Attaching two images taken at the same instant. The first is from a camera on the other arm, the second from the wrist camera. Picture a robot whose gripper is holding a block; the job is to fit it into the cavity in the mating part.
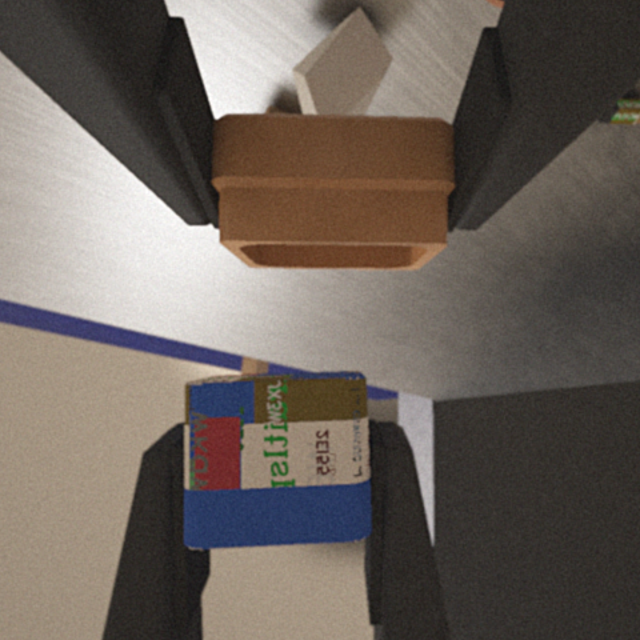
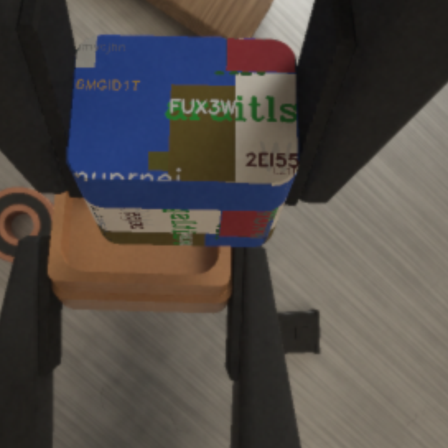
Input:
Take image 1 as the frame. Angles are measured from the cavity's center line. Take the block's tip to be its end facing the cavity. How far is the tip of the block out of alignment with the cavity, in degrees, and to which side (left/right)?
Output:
2 degrees, left
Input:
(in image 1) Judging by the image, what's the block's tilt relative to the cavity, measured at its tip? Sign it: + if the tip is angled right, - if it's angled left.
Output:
-2°
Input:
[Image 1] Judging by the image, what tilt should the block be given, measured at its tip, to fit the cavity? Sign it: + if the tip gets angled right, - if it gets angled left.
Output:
2°
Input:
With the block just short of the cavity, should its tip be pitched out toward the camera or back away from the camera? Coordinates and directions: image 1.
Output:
Out toward the camera
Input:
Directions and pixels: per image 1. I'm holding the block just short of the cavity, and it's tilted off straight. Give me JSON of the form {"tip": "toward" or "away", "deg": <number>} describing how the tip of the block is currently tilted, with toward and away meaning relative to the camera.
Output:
{"tip": "away", "deg": 2}
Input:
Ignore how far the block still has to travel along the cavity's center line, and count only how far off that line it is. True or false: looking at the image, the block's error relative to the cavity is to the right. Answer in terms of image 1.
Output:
False
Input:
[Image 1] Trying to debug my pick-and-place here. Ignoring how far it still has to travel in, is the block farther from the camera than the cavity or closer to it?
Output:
Closer
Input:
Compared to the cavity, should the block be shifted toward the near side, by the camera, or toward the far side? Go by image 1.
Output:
Toward the far side, 3.4 mm.
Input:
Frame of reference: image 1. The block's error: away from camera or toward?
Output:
Toward the camera.
